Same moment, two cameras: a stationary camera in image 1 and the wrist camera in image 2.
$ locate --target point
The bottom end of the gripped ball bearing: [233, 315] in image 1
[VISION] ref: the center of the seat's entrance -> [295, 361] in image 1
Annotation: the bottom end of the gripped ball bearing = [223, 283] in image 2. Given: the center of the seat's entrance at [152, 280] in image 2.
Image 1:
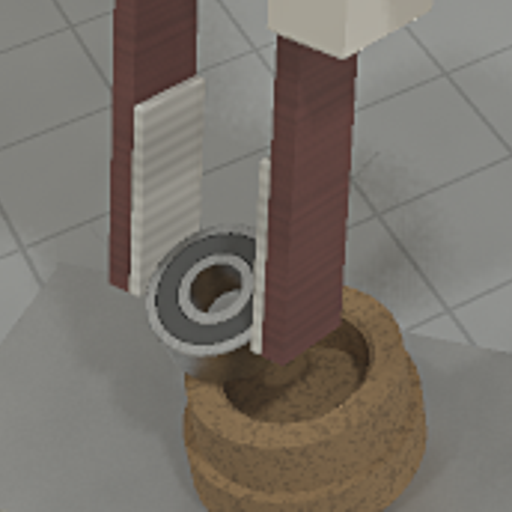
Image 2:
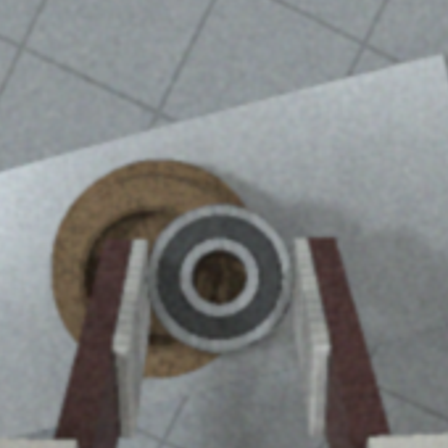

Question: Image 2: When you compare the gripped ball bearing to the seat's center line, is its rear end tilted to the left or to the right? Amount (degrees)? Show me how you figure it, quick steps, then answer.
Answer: Leading end at [223, 283]
10 mm back along its center line: [219, 277]
If it were straight, that would be at [223, 295]
The difference has a component of 4.1 px to the left
At about 6.22 px/mm, that's 4.1 / 6.22 = 0.7 mm
Its rear end leans asin(0.7 / 10) = 4° that way, so its leading end points to the right
Final answer: left, 4 degrees
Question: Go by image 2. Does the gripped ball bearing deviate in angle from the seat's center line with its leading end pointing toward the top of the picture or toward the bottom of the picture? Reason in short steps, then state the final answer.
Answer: Leading end at [223, 283]
10 mm back along its center line: [219, 277]
If it were straight, that would be at [223, 295]
The difference has a component of 18.3 px toward the top of the picture
At about 6.1 px/mm, that's 18.3 / 6.1 = 3.0 mm
Its rear end leans asin(3.0 / 10) = 17° that way, so its leading end points toward the bottom of the picture
Final answer: down
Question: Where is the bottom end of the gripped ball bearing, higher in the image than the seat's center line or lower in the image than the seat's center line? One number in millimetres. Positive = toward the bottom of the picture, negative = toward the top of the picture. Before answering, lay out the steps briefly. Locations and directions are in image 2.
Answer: Leading end at [223, 283], seat at [152, 280]
Gap along the axis ≈ 4.9 mm
Pushed straight in, it lands at [223, 278]
Its miss has a component of 2.0 px toward the top of the picture
Scale that way ≈ 5.56 px/mm
Offset = 2.0 / 5.56 = 0.4 mm
Final answer: -0.4
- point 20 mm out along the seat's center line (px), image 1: [279, 276]
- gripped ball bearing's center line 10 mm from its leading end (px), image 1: [215, 288]
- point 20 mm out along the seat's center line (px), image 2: [143, 304]
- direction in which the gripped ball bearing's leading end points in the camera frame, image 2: [0.07, 0.17, 0.98]
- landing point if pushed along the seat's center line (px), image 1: [237, 335]
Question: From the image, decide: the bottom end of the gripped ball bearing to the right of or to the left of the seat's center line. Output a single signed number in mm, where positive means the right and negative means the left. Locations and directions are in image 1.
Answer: -8.5
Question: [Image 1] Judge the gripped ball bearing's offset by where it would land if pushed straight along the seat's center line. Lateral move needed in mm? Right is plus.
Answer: 8.5 mm
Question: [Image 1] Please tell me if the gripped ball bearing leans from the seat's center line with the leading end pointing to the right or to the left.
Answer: right
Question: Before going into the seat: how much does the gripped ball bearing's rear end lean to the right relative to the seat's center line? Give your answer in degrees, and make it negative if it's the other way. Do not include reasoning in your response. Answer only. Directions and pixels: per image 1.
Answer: -10
